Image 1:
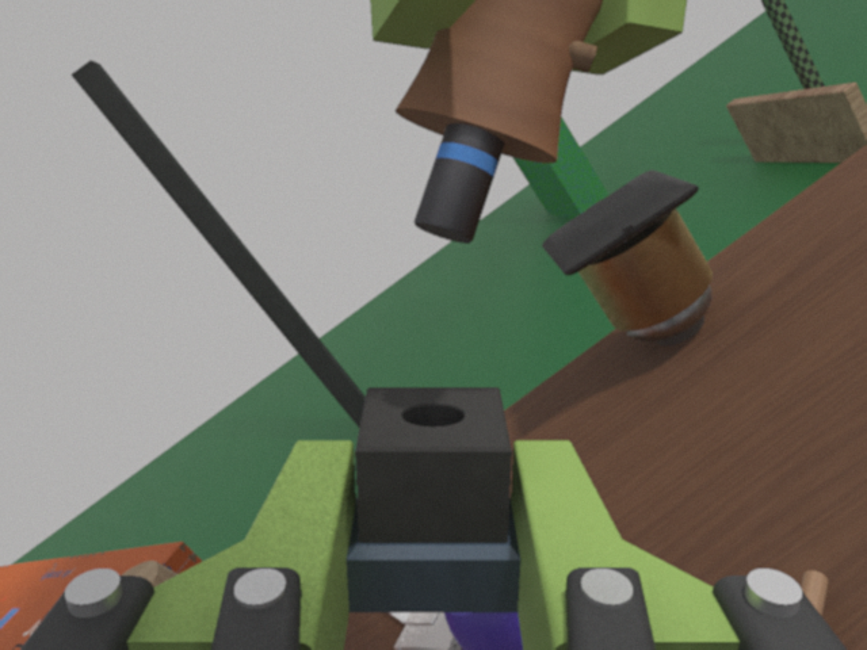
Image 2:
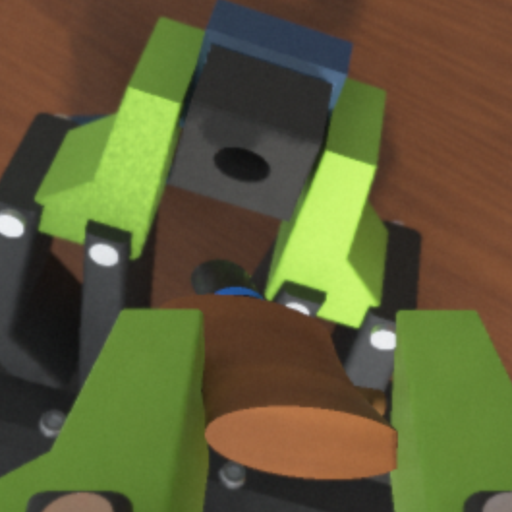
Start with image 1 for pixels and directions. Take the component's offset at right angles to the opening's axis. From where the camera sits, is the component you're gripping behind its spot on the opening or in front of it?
Behind
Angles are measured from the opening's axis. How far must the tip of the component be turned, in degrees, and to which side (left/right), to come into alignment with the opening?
18 degrees, right
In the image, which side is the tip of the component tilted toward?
Left
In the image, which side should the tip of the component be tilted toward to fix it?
Right
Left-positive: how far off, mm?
-1 mm
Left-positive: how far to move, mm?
1 mm
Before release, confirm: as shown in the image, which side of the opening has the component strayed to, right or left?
Right
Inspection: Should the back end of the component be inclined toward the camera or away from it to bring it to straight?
The back end should be inclined 29° toward the camera.
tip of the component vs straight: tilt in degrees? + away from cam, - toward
-29°
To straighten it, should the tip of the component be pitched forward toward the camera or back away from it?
The tip should be pitched back away from the camera.
